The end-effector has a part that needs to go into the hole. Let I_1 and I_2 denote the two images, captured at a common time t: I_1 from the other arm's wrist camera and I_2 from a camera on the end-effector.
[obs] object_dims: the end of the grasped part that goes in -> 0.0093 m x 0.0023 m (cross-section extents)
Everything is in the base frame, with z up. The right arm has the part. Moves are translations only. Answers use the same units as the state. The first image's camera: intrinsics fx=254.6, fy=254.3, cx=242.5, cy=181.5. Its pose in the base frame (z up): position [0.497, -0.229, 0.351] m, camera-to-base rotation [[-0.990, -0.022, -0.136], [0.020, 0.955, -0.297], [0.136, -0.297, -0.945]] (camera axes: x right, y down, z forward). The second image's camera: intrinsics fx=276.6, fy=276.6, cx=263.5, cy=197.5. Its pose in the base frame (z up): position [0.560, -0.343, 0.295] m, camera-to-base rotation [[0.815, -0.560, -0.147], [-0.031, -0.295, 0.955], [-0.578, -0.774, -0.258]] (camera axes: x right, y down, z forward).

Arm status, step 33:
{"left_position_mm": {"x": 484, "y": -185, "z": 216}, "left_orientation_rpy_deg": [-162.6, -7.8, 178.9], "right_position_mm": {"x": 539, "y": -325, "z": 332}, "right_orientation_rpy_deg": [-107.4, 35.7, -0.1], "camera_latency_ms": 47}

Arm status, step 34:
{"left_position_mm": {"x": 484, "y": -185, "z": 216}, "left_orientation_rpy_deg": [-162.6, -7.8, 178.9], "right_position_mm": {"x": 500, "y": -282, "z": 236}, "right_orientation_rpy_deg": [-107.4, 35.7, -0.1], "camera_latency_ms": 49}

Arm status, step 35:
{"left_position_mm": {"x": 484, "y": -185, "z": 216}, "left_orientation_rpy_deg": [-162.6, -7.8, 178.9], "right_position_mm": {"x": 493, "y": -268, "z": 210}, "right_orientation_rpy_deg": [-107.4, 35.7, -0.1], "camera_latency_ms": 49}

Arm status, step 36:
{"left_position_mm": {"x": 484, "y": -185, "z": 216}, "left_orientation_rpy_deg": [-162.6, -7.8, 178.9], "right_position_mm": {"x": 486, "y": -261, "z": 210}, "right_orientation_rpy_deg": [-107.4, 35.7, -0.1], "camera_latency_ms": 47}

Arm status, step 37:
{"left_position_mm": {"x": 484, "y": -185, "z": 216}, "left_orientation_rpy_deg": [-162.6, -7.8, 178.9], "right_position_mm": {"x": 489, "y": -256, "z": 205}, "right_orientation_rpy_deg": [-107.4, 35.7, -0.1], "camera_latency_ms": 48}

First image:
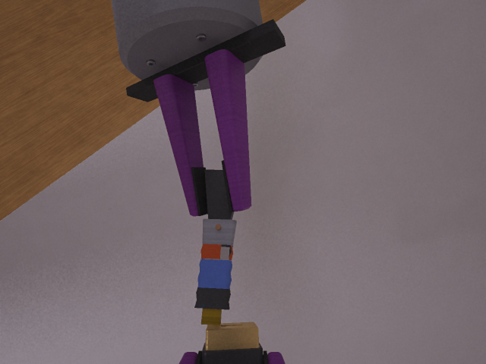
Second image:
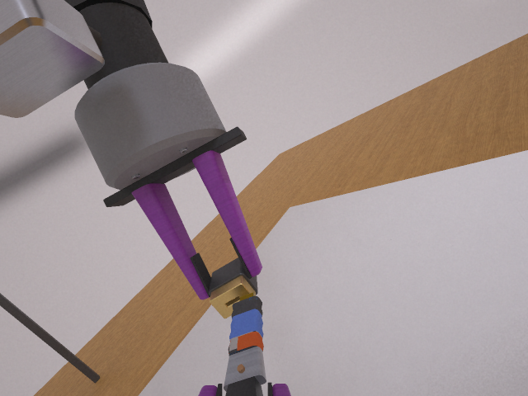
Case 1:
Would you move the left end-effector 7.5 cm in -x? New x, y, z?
{"x": 409, "y": -185, "z": 216}
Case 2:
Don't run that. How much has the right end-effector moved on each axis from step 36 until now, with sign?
{"x": 3, "y": 5, "z": -5}
